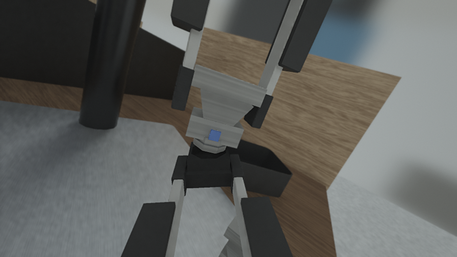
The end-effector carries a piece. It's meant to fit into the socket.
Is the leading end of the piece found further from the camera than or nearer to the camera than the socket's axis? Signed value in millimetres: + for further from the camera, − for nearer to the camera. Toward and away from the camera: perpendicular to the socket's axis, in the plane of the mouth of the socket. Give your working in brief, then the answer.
Leading end at (208,144), socket at (208,149)
Gap along the axis ≈ 3.6 mm
Pushed straight in, it lands at (208,148)
Its miss has a component of 1.3 px further from the camera
Scale that way ≈ 0.59 px/mm
Offset = 1.3 / 0.59 = 2.2 mm
Final answer: 2.2
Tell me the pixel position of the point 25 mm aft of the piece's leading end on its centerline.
(218,115)
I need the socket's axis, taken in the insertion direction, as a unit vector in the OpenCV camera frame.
[-0.04, 0.94, 0.35]
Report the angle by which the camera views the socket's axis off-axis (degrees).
62
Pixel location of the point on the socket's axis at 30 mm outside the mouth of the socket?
(208,113)
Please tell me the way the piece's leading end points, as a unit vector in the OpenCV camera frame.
[-0.32, 0.90, 0.31]
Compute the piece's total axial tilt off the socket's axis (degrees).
16
